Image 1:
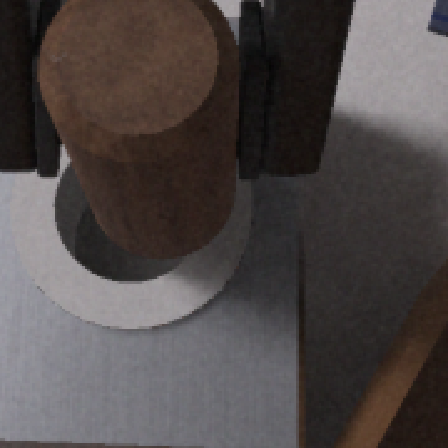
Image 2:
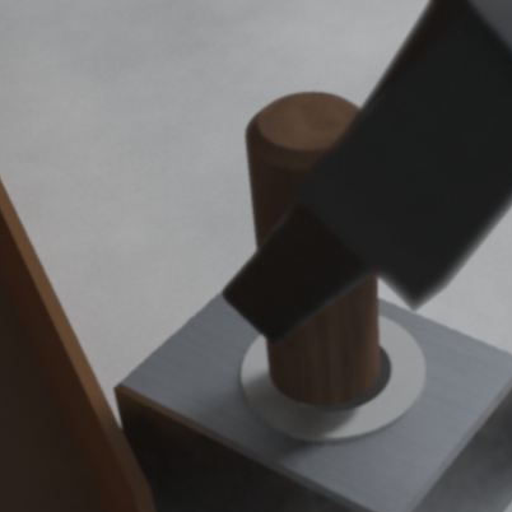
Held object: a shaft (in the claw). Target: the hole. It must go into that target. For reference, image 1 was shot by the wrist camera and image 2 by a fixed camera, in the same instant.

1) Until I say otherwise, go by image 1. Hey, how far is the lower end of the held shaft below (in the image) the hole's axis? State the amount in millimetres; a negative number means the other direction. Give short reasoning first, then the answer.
Lower end at [162, 190], hole at [130, 205]
Gap along the axis ≈ 3.2 mm
Pushed straight in, it lands at [164, 196]
Its miss has a component of 9.0 px toward the top of the picture
Scale that way ≈ 7.55 px/mm
Offset = 9.0 / 7.55 = 1.2 mm
Answer: -1.2

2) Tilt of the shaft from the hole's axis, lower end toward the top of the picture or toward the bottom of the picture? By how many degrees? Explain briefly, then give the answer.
Lower end at [162, 190]
50 mm back along its center line: [137, 60]
If it were straight, that would be at [137, 60]
The difference has a component of 0.0 px toward the bottom of the picture
At about 10.37 px/mm, that's 0.0 / 10.37 = 0.0 mm
Its top leans asin(0.0 / 50) = 0° that way
Answer: 0 degrees

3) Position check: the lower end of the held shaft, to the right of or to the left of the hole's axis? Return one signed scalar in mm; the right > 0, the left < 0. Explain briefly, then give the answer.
Lower end at [162, 190], hole at [130, 205]
Gap along the axis ≈ 3.2 mm
Pushed straight in, it lands at [164, 196]
Its miss has a component of 33.2 px to the right
Scale that way ≈ 7.71 px/mm
Offset = 33.2 / 7.71 = 4.3 mm
Answer: 4.3

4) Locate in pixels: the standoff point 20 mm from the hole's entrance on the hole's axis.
[118, 166]

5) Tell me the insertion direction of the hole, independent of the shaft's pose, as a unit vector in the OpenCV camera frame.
[0.07, 0.32, 0.95]

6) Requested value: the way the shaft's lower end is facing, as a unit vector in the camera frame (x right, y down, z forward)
[0.07, 0.32, 0.95]

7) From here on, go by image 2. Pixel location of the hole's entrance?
[333, 369]

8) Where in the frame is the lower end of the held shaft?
[324, 374]

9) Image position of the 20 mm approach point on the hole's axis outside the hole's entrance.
[328, 281]

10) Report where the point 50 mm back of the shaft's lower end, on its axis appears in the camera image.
[309, 124]

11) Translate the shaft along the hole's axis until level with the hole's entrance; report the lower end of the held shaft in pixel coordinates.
[325, 387]

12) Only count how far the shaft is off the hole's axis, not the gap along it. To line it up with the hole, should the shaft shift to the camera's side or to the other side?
the other side

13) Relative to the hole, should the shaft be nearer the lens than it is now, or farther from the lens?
Farther
